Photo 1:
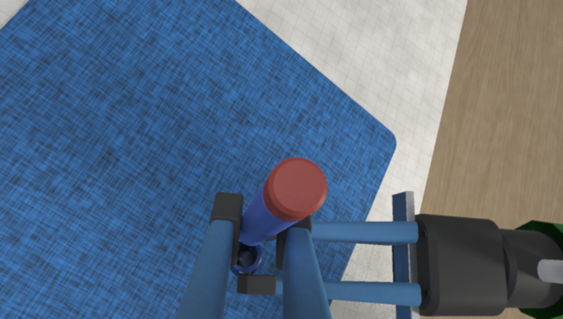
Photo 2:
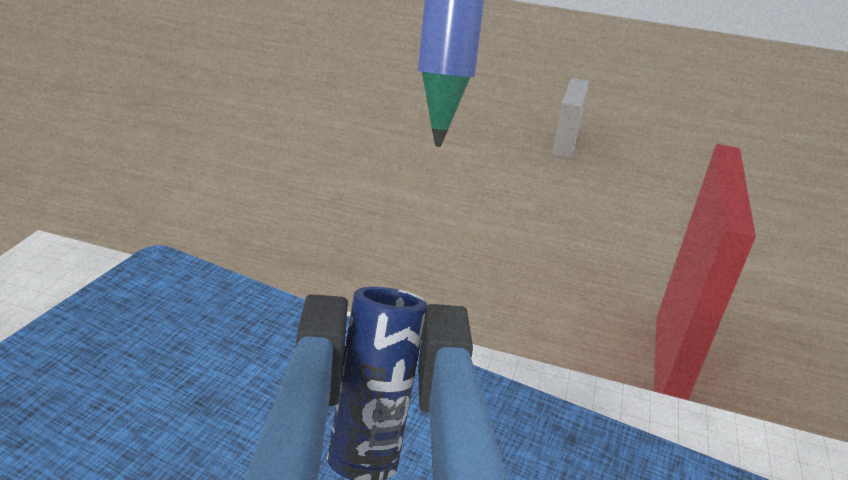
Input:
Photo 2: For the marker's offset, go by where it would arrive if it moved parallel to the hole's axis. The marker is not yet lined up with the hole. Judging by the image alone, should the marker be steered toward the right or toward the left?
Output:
Toward the left
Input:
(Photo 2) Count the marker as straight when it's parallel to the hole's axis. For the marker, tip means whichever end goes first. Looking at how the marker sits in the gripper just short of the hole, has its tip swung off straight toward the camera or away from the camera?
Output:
Its tip has swung 5° away from the camera.
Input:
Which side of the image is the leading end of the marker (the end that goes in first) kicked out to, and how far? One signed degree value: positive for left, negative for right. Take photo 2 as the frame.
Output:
-4°
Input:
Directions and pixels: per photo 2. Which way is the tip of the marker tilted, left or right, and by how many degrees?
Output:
Right, 4 degrees
